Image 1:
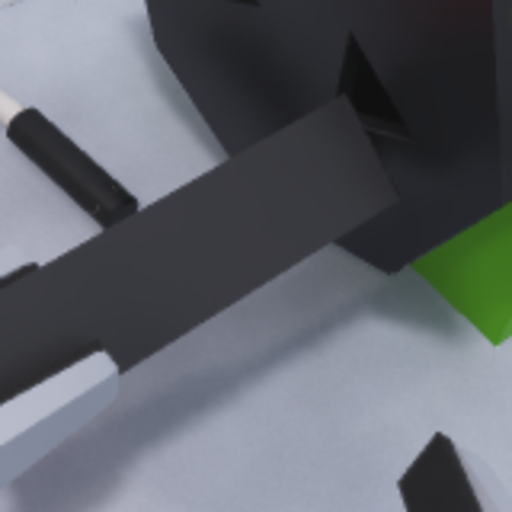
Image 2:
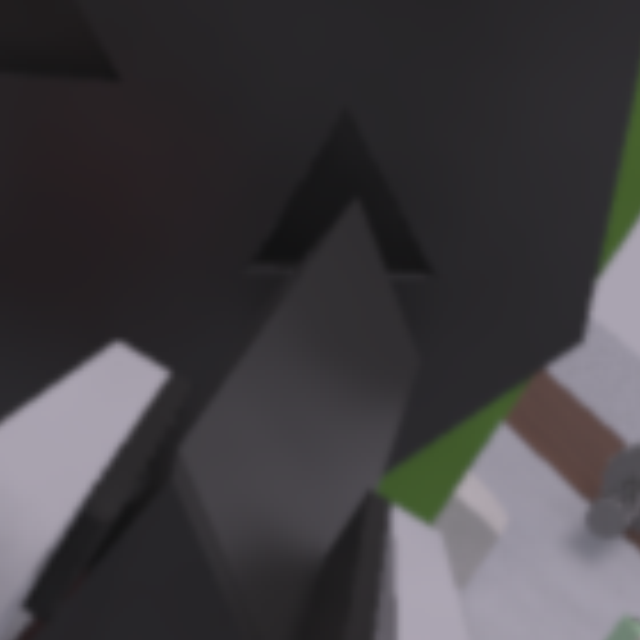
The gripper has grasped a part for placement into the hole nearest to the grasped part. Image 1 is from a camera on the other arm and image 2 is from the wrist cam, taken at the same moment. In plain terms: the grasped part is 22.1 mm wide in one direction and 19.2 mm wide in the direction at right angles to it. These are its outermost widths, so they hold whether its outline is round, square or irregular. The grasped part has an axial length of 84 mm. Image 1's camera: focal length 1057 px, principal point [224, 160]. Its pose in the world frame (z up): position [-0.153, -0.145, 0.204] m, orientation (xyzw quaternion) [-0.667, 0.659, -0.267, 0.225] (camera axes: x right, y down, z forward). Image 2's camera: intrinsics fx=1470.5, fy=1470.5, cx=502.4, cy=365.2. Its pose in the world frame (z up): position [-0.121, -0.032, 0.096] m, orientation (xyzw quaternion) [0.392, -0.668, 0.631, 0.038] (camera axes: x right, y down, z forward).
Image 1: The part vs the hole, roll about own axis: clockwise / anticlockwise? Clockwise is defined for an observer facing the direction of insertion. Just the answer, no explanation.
Clockwise
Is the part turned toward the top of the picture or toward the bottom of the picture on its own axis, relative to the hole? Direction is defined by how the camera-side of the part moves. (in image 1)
Down
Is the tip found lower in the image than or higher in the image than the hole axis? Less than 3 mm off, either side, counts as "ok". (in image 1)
Lower
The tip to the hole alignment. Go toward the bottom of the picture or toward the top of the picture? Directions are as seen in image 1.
Up
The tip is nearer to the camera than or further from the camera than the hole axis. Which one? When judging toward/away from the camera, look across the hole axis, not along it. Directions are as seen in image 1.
Further
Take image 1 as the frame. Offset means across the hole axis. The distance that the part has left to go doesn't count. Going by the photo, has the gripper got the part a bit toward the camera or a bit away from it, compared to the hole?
A bit away from the camera, 3.8 mm.
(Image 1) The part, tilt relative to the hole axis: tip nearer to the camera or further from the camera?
Nearer
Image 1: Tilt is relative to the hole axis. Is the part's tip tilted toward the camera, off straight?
Yes.
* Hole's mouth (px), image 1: [364, 98]
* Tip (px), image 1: [360, 147]
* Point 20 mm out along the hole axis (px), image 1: [283, 143]
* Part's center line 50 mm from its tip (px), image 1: [137, 280]
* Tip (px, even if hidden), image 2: [342, 294]
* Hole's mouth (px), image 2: [342, 220]
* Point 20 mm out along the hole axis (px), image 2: [330, 250]
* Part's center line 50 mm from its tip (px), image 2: [256, 441]
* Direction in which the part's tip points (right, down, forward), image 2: [0.05, -0.32, 0.95]
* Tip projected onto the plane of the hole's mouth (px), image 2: [344, 287]
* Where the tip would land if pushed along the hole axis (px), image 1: [375, 138]
